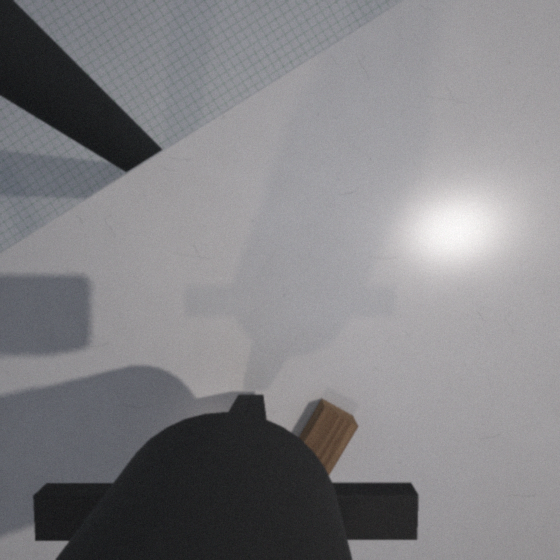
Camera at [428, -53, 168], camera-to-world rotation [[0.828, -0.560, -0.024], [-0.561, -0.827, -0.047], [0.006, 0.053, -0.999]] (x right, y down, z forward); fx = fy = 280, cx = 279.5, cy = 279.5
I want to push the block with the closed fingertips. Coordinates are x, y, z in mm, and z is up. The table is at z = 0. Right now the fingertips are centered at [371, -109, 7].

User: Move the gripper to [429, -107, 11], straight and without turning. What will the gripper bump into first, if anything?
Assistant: Nothing

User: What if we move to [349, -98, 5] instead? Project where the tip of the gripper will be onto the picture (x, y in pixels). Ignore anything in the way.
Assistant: [210, 402]

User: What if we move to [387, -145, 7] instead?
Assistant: [307, 433]
